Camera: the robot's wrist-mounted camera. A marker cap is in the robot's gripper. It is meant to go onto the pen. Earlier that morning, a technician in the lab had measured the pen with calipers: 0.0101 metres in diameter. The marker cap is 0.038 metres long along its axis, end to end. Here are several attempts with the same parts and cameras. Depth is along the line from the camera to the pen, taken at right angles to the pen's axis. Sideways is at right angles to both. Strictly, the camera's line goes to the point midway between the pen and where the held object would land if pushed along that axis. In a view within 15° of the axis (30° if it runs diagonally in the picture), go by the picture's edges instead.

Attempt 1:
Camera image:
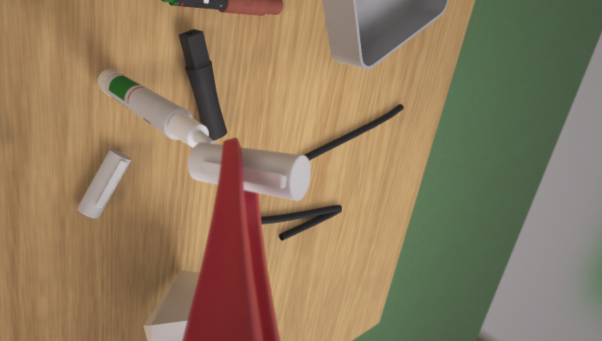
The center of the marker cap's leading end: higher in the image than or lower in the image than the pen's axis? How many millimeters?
7 mm lower

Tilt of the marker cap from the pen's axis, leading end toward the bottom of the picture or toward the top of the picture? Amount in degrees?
19° down

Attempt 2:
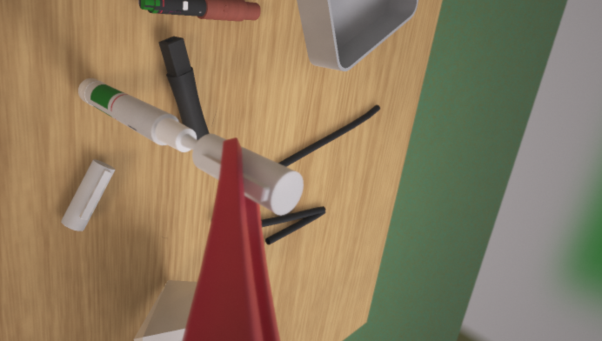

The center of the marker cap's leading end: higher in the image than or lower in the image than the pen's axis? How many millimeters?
0 mm

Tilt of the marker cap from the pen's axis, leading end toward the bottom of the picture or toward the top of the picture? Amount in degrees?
0°

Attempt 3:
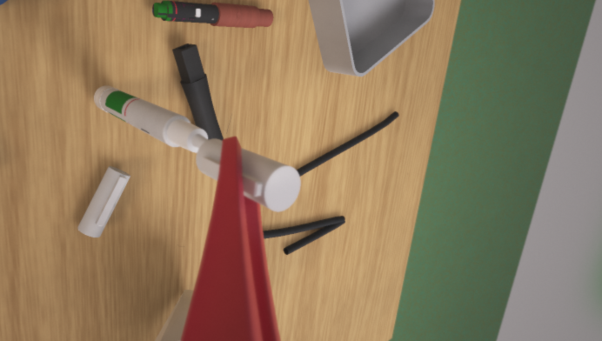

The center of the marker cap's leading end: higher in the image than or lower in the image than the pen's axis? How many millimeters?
3 mm lower

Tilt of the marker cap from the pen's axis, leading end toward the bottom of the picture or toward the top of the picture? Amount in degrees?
1° down

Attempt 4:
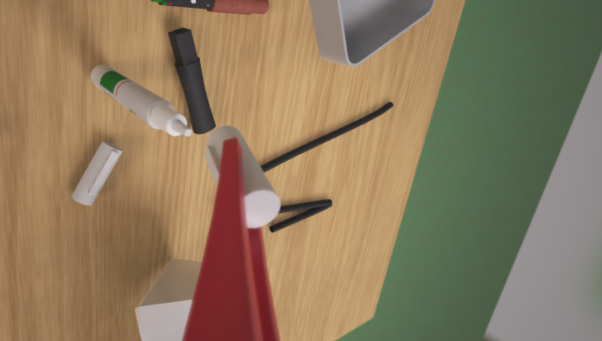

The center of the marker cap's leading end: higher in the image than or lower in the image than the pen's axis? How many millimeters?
4 mm higher

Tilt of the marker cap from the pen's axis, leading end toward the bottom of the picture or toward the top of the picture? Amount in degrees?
17° up

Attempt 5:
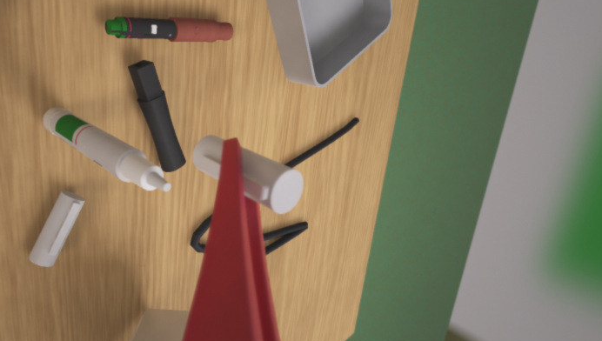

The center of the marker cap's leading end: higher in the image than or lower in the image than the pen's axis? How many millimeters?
17 mm higher

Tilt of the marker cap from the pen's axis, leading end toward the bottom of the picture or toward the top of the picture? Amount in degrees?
2° up

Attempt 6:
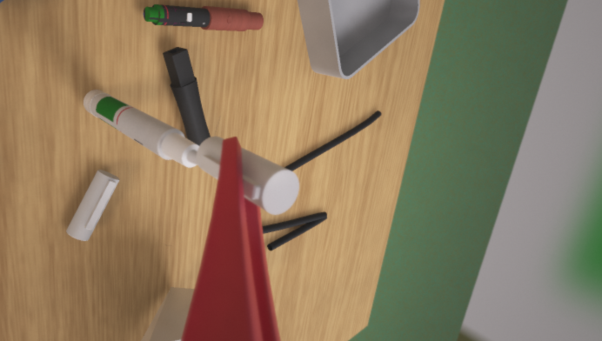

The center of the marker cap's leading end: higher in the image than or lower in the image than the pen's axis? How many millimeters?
4 mm higher

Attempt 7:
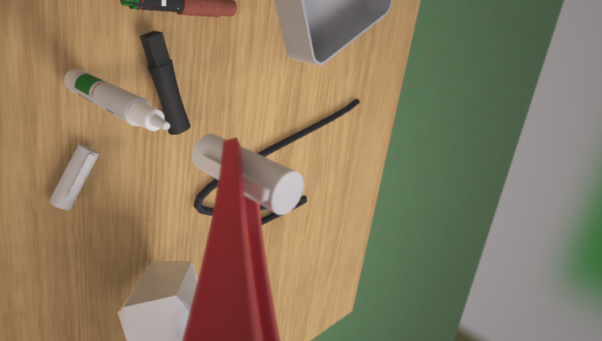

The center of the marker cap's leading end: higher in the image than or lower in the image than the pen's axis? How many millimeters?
1 mm lower

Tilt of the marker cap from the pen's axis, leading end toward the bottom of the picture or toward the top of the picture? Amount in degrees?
0°

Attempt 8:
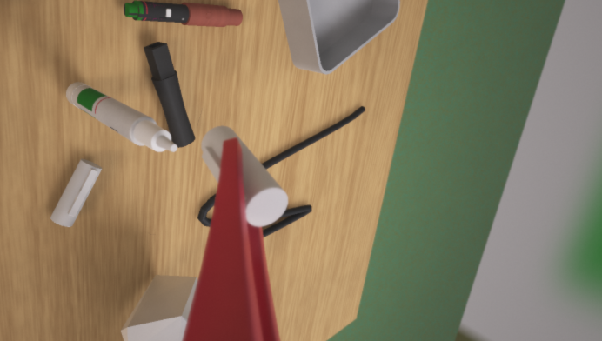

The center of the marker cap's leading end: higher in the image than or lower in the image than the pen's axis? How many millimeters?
10 mm higher

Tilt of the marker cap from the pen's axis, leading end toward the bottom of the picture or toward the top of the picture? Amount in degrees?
17° up
